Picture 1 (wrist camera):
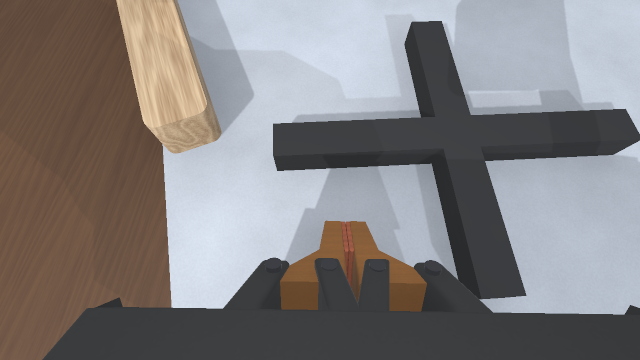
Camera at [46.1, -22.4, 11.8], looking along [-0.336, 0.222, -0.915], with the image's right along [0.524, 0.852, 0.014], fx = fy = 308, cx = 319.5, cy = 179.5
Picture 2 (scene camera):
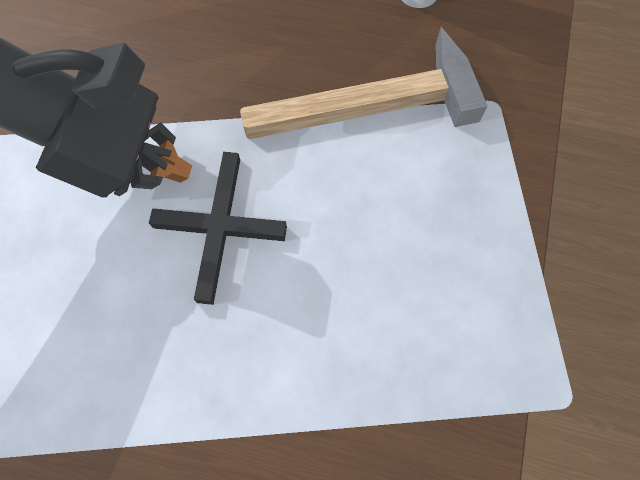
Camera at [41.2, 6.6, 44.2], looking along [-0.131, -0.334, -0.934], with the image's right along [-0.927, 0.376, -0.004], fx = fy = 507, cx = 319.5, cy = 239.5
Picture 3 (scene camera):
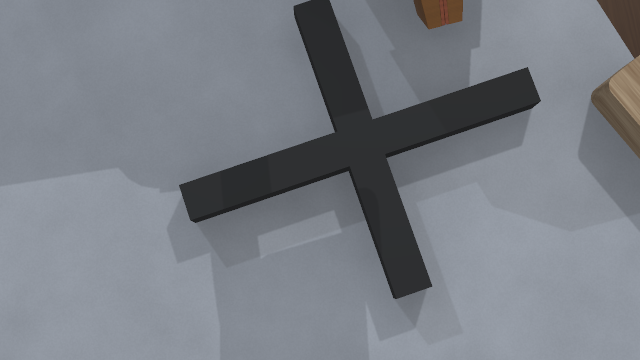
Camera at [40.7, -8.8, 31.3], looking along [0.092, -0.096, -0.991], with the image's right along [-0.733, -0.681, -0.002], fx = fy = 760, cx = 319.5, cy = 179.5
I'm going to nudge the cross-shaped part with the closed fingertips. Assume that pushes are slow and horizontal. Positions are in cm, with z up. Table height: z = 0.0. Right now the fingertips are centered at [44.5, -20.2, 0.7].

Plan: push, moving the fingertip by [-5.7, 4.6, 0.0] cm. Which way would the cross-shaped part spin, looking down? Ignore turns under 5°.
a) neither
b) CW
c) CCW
b

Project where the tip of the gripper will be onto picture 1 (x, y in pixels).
[359, 84]

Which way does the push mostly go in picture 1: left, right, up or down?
up
